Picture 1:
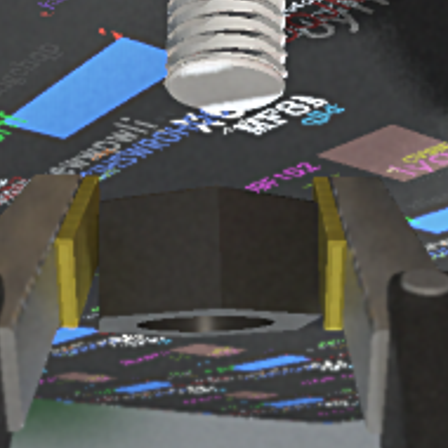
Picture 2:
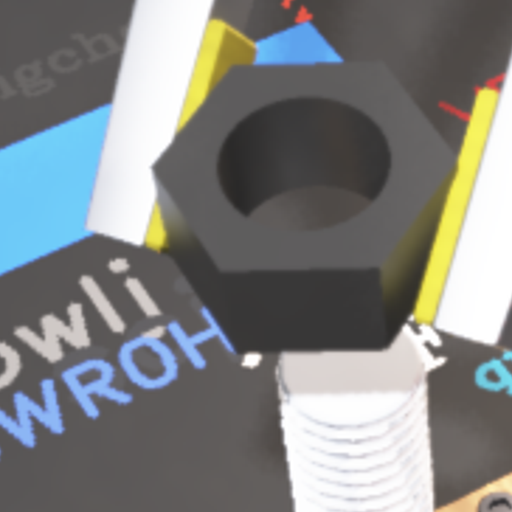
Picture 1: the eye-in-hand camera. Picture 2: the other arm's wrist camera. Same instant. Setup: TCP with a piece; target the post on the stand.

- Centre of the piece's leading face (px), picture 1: (202, 214)
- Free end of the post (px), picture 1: (225, 89)
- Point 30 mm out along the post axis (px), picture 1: (223, 320)
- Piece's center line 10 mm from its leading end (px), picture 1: (204, 294)
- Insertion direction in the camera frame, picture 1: [0.00, -0.96, 0.28]
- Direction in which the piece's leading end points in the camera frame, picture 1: [-0.04, -0.98, 0.20]
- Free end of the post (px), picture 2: (350, 364)
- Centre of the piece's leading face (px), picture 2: (315, 250)
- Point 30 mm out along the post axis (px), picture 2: (329, 163)
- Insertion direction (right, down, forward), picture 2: [0.02, 0.62, 0.79]
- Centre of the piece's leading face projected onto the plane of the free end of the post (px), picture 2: (327, 358)
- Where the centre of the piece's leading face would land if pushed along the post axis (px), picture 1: (204, 89)
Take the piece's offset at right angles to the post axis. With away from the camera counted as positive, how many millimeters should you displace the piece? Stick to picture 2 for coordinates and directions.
-1.3 mm
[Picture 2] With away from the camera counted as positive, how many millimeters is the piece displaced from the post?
1.3 mm
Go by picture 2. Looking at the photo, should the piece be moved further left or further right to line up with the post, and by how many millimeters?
Further right, 2.3 mm
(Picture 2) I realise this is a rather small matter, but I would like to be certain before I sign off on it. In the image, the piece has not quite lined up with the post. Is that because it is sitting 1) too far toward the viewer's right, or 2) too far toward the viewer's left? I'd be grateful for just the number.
2
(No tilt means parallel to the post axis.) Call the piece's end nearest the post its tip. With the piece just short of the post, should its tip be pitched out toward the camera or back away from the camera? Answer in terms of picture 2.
Out toward the camera
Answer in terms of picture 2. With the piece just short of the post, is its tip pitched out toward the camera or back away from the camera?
Back away from the camera
